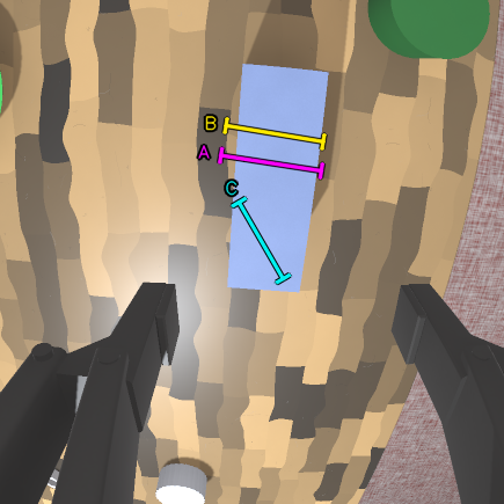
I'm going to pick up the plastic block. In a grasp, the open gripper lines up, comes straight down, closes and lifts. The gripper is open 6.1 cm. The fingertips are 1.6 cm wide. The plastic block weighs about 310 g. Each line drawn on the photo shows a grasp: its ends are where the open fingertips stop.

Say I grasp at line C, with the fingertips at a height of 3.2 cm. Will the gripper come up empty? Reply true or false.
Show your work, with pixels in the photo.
Open fingertips: (238, 202) and (283, 278)
Way in: a finger hits the plastic block at (231, 221).
Answer: true
